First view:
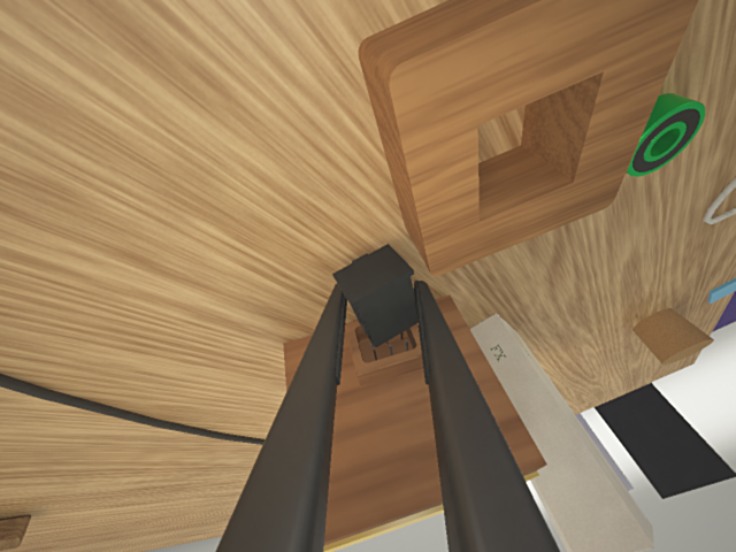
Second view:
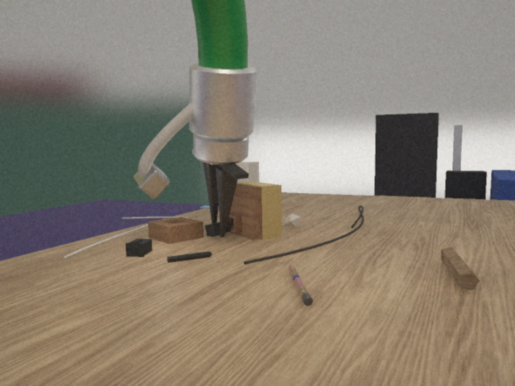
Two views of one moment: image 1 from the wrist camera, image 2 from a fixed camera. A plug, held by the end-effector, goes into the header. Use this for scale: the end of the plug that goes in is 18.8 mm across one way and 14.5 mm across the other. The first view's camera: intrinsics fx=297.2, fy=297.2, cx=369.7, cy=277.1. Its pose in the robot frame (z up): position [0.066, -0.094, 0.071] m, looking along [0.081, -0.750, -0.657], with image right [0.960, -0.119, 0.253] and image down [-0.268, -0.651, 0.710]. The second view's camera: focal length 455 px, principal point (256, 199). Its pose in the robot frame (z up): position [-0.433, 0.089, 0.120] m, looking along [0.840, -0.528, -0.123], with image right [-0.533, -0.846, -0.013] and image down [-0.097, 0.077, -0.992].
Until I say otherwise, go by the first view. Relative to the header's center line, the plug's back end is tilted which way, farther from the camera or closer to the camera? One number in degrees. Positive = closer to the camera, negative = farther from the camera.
-3
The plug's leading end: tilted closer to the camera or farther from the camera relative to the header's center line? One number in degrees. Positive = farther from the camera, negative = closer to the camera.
-3
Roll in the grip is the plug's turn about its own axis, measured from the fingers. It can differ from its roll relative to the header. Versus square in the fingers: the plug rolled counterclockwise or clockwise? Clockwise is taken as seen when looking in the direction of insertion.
counterclockwise
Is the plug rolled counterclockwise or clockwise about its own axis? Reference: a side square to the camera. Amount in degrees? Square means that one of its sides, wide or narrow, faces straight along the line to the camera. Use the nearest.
12° counterclockwise
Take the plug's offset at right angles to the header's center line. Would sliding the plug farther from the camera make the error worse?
Yes
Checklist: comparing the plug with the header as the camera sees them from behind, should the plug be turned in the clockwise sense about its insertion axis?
Yes
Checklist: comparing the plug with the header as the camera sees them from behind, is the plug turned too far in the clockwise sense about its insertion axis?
No
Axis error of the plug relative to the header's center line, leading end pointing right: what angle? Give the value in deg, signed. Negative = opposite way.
8
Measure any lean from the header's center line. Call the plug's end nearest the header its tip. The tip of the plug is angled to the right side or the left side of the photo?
It is angled to the right side.
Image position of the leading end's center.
(388, 320)
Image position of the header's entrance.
(384, 337)
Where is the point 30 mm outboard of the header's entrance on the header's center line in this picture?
(376, 283)
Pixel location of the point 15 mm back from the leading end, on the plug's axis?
(379, 294)
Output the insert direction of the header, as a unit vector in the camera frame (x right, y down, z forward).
[0.12, 0.65, 0.75]
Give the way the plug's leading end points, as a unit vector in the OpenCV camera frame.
[0.25, 0.67, 0.70]
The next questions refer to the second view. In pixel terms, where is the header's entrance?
(230, 223)
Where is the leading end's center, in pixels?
(226, 226)
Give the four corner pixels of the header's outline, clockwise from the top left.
(226, 216), (233, 218), (233, 230), (226, 228)
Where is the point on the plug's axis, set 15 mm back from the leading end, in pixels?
(216, 228)
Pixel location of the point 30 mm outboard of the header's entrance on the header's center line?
(209, 225)
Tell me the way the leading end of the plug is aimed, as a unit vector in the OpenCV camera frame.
[0.77, -0.17, 0.61]
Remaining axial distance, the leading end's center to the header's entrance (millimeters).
4 mm
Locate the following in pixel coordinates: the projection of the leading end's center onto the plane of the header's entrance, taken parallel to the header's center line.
(229, 225)
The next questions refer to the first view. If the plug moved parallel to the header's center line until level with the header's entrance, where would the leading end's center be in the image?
(389, 326)
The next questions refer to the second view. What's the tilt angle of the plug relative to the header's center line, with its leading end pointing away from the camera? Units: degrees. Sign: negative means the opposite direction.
6
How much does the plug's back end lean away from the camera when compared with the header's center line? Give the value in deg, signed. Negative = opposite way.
-6
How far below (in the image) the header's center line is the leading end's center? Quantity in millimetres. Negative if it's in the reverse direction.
3
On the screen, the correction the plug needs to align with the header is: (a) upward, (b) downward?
(a) upward
